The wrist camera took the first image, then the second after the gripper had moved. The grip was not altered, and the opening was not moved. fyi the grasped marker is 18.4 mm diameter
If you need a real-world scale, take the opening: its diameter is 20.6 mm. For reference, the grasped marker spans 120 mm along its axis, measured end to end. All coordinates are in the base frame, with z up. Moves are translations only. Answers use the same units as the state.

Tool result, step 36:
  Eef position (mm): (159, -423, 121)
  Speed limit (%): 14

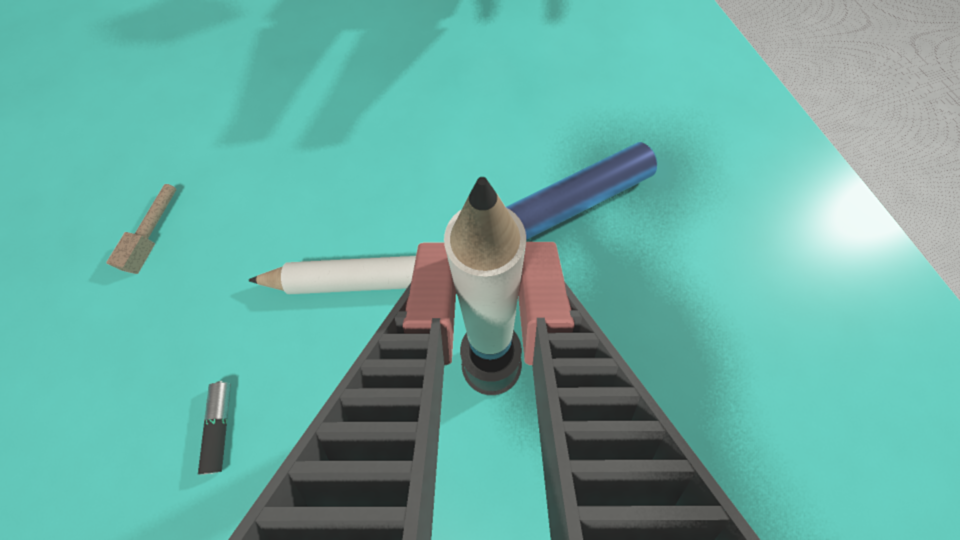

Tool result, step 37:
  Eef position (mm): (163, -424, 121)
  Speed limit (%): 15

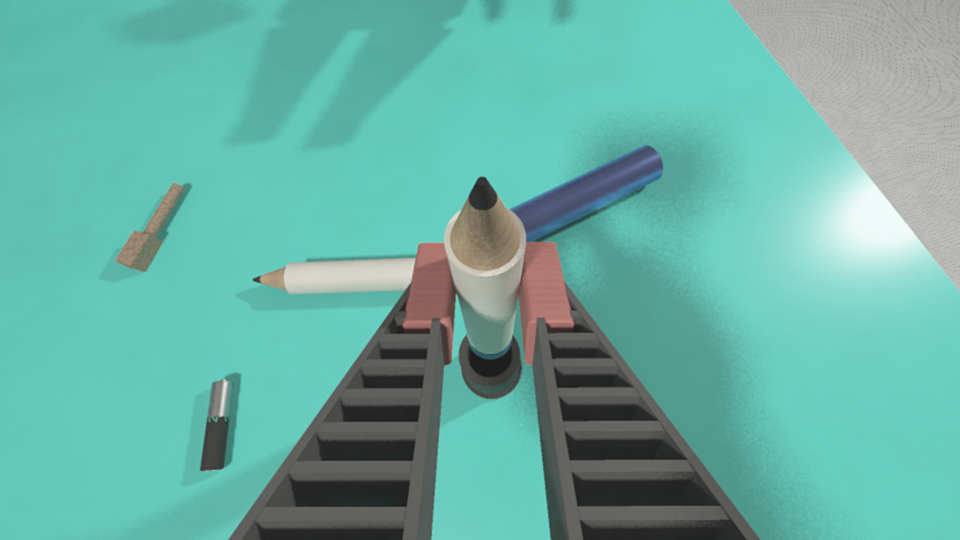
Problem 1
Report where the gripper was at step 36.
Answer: (159, -423, 121)
